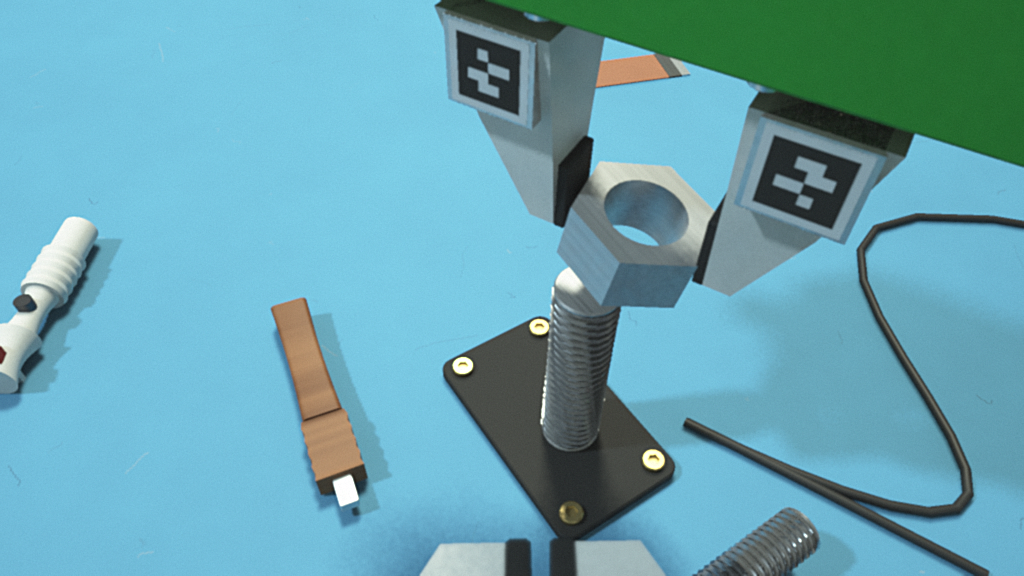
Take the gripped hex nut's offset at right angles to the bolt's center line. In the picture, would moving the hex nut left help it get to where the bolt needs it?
Yes
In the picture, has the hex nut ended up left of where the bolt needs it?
No
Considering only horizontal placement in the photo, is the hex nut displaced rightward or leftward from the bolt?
It's displaced rightward.
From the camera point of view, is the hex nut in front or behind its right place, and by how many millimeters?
In front, 1.3 mm
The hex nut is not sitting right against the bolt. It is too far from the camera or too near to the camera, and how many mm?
Too near to the camera, by 1.3 mm.
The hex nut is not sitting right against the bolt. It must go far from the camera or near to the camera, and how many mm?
Far from the camera, by 1.3 mm.
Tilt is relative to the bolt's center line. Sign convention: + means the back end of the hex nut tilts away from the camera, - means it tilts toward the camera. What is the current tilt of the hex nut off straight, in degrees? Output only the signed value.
-3
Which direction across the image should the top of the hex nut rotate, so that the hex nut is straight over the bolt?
Left
